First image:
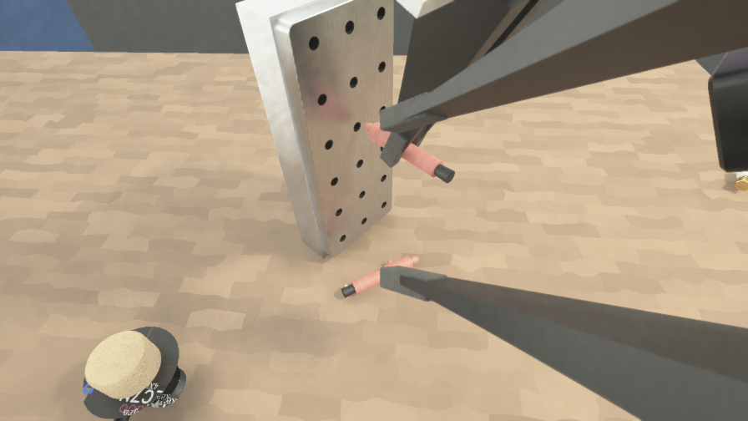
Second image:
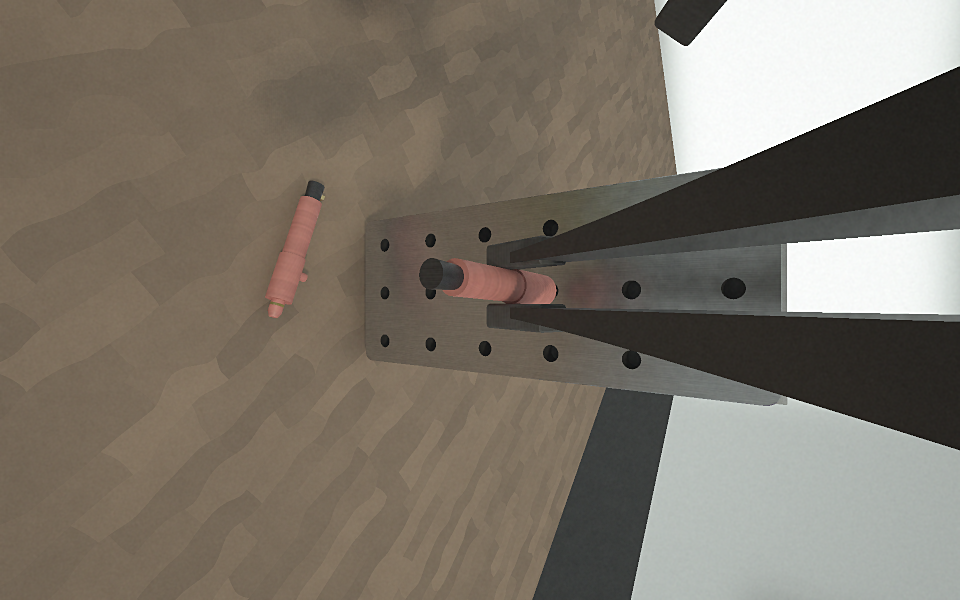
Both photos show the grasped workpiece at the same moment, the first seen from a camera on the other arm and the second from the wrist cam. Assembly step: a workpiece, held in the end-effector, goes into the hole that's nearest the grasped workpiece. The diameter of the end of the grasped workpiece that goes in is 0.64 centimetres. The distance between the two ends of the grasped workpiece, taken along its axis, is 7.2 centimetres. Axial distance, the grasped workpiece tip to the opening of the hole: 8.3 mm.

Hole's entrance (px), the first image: (357,126)
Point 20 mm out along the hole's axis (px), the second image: (527,290)
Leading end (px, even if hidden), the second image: (551,292)
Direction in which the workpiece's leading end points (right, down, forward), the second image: [0.57, 0.06, 0.82]
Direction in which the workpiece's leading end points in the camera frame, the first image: [-0.69, -0.53, 0.50]
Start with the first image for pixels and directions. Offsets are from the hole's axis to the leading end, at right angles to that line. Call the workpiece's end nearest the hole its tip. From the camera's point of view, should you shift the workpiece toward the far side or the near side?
The far side
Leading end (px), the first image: (366,125)
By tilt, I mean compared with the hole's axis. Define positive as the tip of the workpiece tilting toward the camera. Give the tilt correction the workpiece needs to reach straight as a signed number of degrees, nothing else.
2
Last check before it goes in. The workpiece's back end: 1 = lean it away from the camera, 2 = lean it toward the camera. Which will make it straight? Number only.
1
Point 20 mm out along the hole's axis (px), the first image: (378,138)
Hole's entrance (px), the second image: (550,290)
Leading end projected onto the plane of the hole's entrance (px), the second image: (559,292)
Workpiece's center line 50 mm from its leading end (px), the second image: (479,281)
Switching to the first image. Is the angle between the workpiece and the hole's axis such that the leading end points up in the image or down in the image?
Up
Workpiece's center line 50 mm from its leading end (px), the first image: (421,159)
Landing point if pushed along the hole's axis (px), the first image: (357,121)
